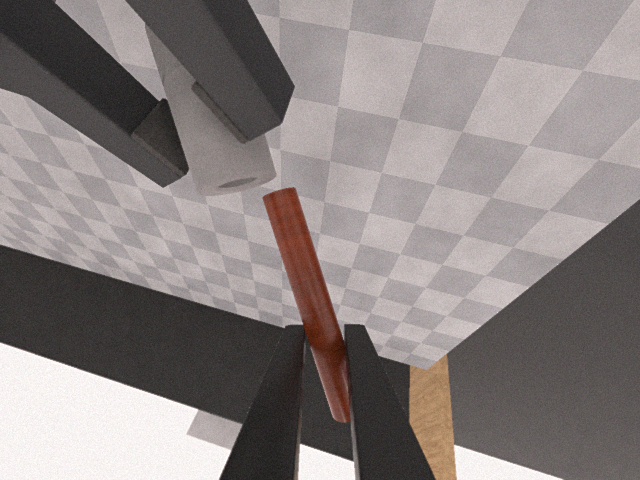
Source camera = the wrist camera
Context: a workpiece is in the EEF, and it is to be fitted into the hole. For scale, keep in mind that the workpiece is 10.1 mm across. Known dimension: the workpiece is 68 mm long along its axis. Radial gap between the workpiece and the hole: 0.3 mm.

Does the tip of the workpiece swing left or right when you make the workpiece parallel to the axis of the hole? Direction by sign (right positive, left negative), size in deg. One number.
+1.2
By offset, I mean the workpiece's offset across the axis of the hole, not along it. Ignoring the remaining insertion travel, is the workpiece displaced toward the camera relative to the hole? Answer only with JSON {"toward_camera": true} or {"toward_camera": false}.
{"toward_camera": false}
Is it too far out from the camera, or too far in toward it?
Too far out from the camera, 3.7 mm.
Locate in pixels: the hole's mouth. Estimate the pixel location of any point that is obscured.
(238, 184)
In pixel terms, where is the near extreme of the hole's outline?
(235, 180)
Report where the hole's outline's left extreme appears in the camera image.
(218, 189)
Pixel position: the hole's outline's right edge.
(258, 179)
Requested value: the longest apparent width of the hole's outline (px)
41
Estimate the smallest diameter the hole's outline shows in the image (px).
8
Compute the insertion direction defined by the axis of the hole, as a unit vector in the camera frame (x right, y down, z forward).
[-0.27, -0.96, -0.08]
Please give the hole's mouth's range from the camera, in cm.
7.5 cm
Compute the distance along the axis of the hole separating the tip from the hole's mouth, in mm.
4.4
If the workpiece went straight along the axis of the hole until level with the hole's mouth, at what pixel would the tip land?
(274, 178)
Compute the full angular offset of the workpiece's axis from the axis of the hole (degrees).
2.1
